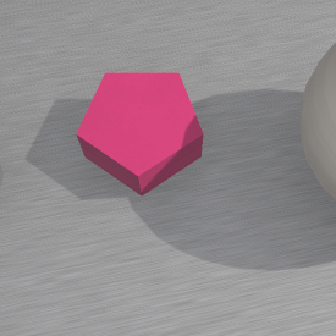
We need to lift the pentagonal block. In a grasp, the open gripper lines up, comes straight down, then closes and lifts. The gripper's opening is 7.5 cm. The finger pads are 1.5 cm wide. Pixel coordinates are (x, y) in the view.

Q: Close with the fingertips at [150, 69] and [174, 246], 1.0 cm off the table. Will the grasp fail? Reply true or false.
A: false
